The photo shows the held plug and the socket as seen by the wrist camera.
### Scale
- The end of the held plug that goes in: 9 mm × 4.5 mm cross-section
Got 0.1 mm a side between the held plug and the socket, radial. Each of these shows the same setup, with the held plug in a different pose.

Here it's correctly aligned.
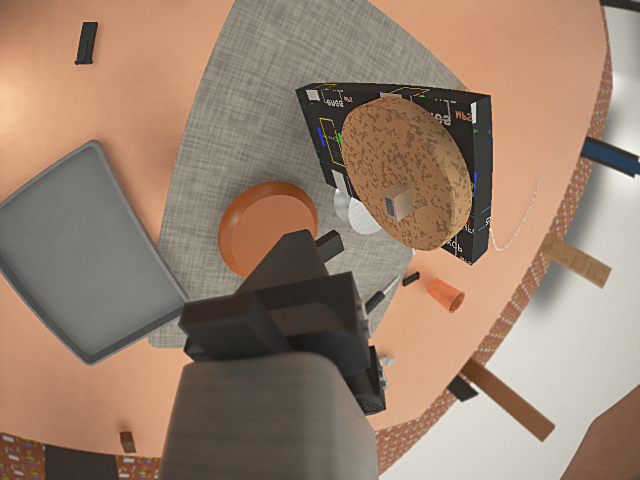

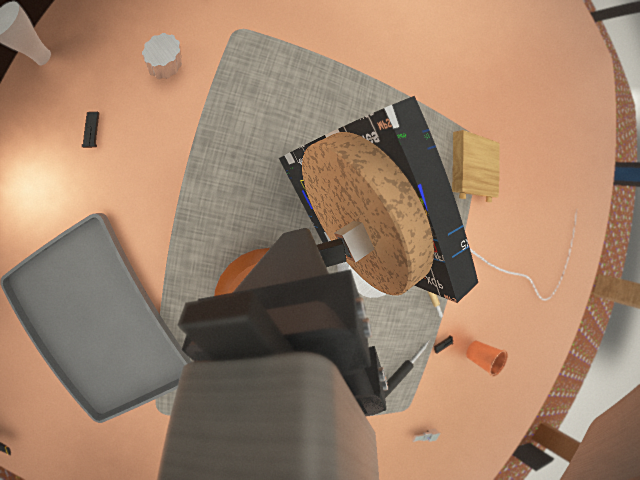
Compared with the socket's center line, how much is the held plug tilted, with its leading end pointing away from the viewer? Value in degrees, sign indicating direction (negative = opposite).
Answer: -10

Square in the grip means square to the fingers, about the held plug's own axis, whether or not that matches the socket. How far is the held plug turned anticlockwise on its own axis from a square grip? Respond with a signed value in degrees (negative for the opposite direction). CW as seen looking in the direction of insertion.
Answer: 1

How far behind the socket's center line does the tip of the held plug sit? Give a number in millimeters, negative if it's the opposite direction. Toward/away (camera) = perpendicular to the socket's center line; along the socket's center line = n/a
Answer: -1.5

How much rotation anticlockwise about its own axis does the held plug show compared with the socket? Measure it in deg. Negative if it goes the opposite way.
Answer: -21

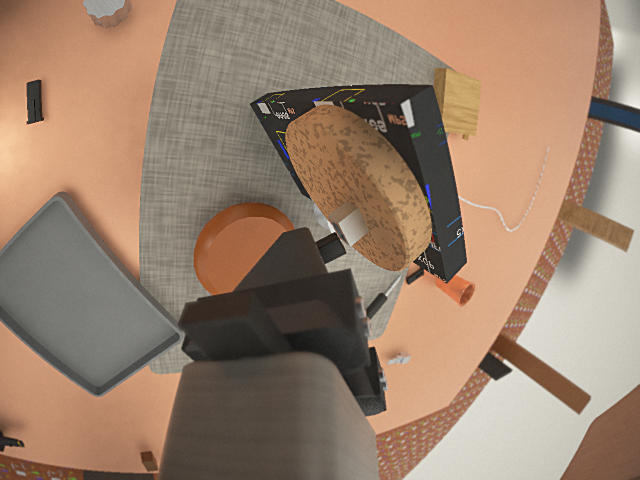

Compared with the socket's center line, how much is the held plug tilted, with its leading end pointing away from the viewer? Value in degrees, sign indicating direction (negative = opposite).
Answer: -18

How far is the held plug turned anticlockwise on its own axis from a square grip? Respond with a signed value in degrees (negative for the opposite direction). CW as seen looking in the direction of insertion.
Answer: -3

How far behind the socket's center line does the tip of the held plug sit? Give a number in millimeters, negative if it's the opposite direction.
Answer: -0.1

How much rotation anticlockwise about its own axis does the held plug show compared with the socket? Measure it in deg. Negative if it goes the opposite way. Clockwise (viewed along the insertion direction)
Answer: -2

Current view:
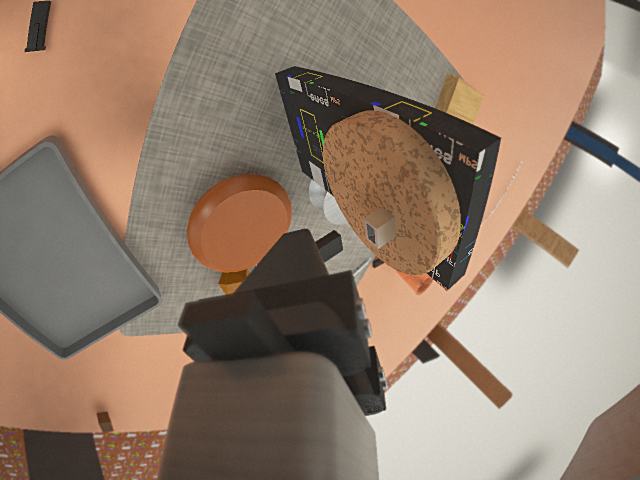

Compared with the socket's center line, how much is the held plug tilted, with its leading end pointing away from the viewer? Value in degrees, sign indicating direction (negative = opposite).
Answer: 3

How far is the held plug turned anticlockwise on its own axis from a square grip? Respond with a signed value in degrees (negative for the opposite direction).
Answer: -9

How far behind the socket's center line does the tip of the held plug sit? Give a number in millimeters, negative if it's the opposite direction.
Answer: 2.4

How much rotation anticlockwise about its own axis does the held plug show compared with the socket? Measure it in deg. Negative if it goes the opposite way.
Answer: 2

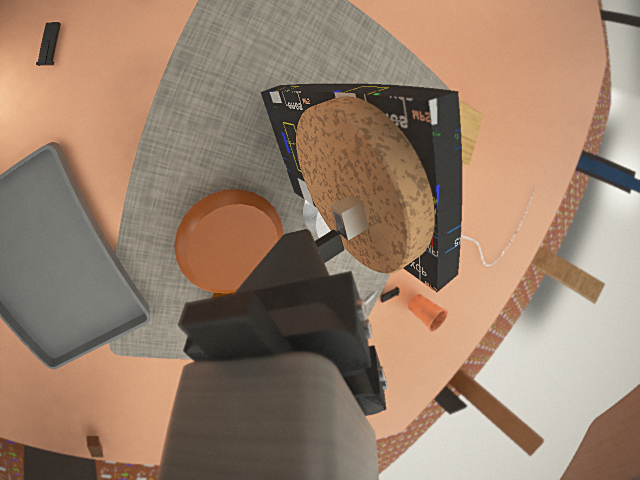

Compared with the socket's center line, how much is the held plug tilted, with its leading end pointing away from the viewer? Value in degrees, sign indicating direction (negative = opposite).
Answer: -2

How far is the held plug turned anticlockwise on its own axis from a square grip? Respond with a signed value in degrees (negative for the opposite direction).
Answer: 0

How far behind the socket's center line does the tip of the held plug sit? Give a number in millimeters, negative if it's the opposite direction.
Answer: 7.8

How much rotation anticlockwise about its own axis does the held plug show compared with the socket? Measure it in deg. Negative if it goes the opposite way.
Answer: 0

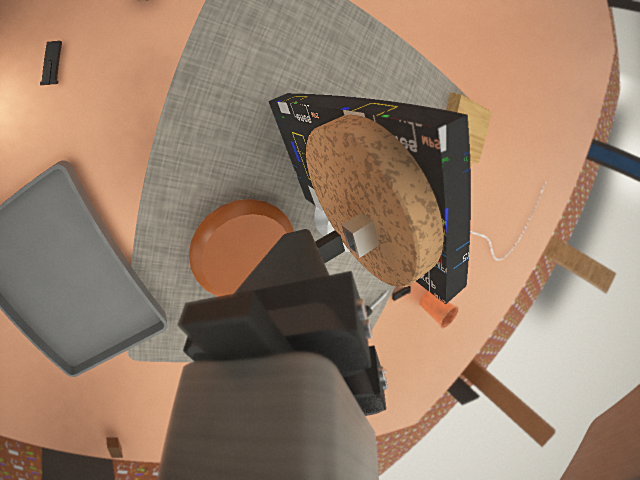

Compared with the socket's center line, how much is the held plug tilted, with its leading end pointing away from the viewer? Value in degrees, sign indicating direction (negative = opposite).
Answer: -2

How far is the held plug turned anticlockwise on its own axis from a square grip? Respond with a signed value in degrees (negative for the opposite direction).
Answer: -2

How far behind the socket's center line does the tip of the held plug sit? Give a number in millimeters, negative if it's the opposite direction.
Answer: 4.1

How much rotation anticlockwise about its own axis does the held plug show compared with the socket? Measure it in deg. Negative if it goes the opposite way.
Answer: -2

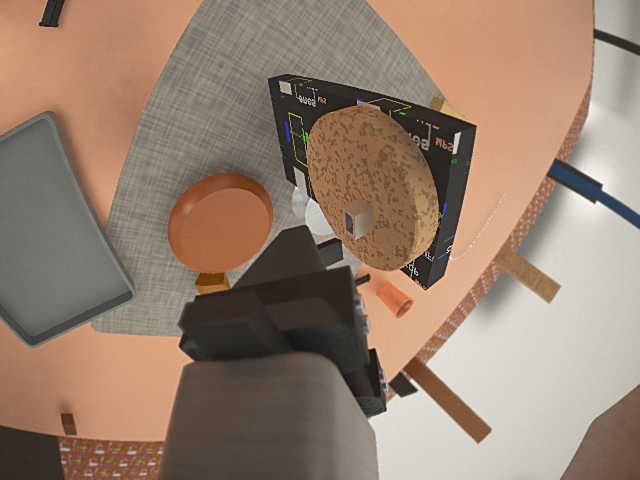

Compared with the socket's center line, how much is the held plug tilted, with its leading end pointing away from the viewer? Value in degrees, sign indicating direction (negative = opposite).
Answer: 10

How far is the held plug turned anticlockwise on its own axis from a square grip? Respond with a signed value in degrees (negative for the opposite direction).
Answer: 6

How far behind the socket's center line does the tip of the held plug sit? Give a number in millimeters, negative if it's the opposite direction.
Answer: 4.7

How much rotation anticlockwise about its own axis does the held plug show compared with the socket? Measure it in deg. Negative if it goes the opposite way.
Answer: 16

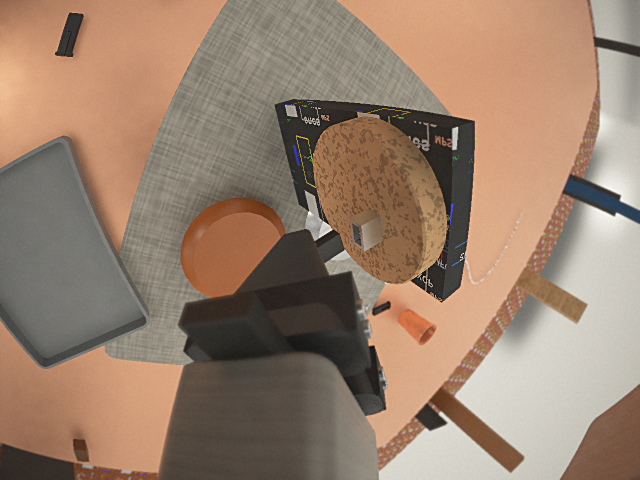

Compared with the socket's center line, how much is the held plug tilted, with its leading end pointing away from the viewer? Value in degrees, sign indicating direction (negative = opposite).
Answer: -6

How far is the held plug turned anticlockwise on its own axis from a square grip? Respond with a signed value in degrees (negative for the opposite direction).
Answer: 0

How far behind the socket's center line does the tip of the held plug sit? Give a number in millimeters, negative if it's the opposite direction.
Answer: 2.3

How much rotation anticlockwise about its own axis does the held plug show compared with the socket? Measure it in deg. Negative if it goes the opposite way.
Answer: 0
